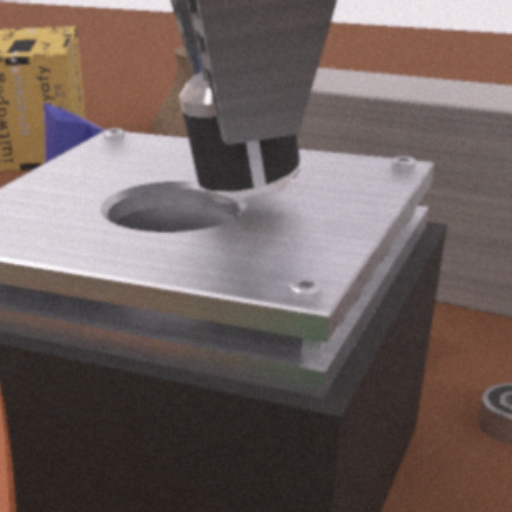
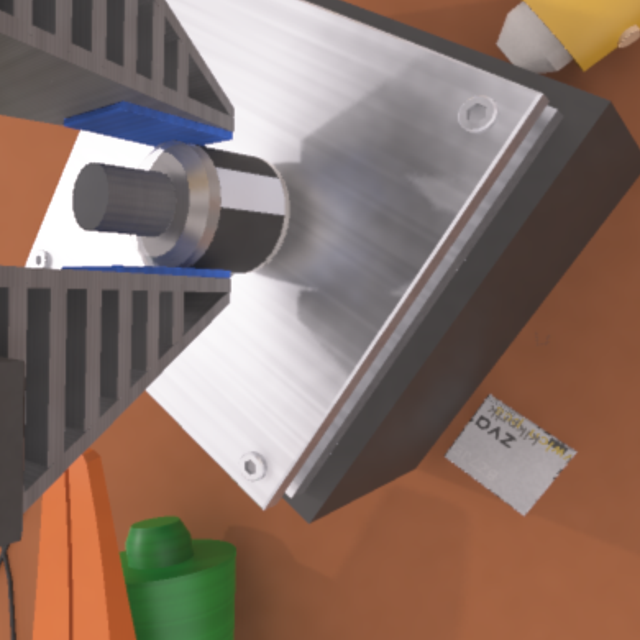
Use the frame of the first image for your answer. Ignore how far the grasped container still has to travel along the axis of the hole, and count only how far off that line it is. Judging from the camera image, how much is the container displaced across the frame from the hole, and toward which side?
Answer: 15.3 mm toward the right

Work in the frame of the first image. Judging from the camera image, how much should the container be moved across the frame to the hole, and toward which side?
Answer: 15.3 mm toward the left

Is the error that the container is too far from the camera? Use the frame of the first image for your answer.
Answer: Yes

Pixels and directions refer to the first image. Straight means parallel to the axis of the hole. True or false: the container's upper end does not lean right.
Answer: true

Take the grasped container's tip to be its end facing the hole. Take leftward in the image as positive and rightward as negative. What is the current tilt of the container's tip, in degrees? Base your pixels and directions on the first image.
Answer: -11°

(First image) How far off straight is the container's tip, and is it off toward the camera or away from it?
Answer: 2°, away from the camera

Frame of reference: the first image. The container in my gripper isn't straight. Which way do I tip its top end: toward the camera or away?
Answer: Away from the camera.
